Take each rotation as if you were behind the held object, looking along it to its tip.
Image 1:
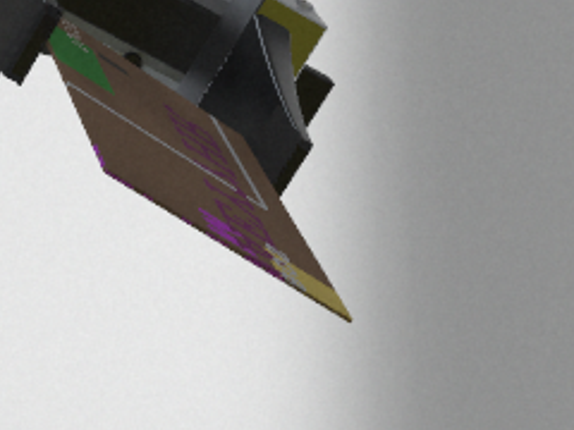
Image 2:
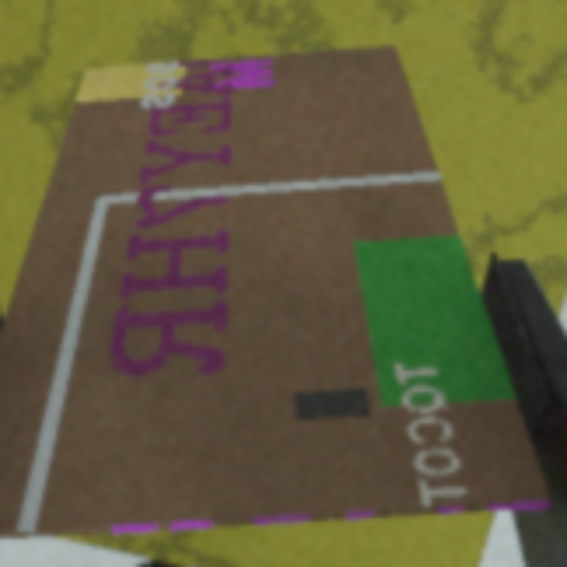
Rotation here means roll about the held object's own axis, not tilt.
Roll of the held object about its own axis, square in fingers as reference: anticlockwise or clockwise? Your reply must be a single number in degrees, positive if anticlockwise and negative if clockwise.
6
